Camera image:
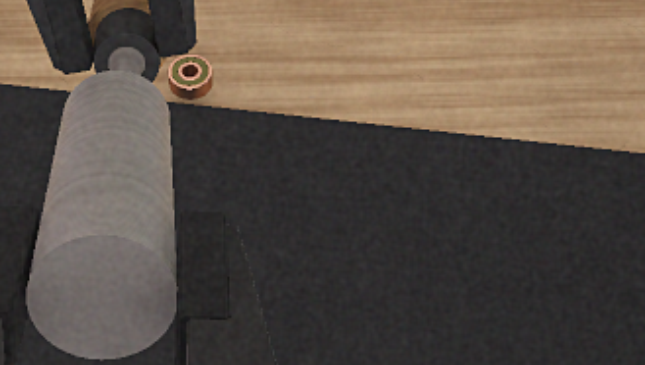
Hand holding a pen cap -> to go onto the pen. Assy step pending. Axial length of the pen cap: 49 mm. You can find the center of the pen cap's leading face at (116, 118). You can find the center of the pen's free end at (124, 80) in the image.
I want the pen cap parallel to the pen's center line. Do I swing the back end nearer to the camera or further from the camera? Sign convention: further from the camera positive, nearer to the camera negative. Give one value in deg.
2
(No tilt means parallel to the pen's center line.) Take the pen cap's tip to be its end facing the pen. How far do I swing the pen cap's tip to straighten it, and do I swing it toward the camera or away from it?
2°, toward the camera
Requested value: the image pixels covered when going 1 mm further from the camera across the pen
4.7
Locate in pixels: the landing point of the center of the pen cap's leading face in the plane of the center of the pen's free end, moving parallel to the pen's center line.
(123, 62)
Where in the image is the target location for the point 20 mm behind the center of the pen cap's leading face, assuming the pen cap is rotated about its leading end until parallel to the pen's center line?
(108, 182)
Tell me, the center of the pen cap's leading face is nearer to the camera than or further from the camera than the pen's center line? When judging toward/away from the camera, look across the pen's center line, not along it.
nearer
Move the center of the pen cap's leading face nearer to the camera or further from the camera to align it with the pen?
further
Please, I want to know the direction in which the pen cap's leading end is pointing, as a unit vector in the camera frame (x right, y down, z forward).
[-0.05, -0.39, 0.92]
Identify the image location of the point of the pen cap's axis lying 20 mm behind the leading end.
(112, 178)
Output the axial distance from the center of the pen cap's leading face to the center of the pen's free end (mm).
22.8 mm
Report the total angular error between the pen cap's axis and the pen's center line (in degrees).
3°
